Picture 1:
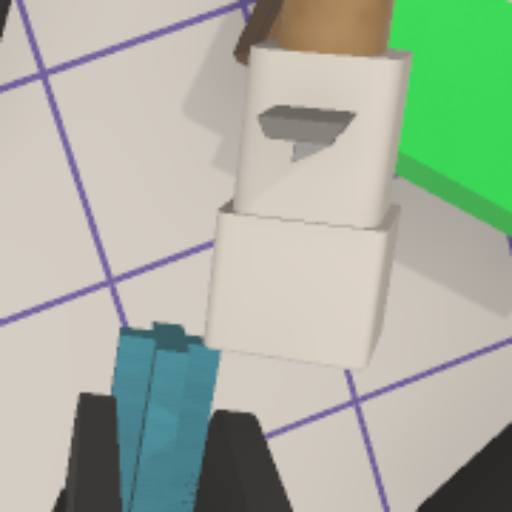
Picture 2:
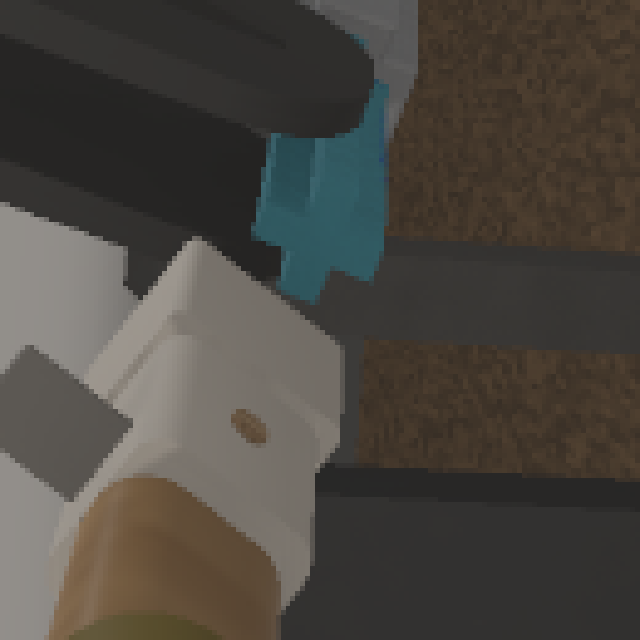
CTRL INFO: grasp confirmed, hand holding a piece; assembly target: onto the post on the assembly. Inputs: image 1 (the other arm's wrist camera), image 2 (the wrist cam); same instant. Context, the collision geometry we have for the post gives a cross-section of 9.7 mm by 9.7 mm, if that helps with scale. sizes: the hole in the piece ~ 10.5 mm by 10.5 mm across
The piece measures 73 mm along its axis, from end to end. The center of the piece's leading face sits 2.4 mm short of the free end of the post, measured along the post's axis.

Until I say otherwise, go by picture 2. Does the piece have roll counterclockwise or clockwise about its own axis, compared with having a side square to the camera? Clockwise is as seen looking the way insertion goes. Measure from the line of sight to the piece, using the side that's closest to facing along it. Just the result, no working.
Clockwise
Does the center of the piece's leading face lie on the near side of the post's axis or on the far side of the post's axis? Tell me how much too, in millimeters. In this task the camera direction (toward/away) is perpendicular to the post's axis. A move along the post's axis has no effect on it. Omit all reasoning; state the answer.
Far side, 10 mm
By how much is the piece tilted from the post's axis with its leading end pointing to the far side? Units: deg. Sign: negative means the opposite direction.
3
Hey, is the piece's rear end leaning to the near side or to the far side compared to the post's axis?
Near side
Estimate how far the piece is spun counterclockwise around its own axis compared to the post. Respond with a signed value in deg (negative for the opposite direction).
-17
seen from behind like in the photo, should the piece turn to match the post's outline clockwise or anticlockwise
anticlockwise
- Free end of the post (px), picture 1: (170, 337)
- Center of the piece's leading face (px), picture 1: (294, 340)
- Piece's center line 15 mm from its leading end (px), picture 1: (316, 177)
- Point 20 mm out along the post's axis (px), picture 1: (204, 126)
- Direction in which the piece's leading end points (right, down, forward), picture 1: [-0.06, 0.93, 0.36]
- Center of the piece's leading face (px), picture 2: (213, 363)
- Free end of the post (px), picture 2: (318, 241)
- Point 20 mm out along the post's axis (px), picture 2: (304, 385)
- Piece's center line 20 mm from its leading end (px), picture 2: (187, 513)
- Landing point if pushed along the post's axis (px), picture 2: (216, 347)
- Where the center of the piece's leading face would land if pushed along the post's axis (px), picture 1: (289, 364)
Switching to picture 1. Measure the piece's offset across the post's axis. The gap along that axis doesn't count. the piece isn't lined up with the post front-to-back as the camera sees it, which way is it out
forward, toward the camera
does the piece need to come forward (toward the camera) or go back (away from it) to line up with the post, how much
back, 3 mm
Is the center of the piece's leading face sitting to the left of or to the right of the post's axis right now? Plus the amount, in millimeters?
Right, 11 mm
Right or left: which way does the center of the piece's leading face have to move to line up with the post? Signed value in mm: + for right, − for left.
-11
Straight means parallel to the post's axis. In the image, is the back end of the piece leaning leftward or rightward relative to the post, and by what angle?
Leftward, 3°
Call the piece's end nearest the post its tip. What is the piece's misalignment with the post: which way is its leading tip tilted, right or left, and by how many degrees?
Right, 3 degrees
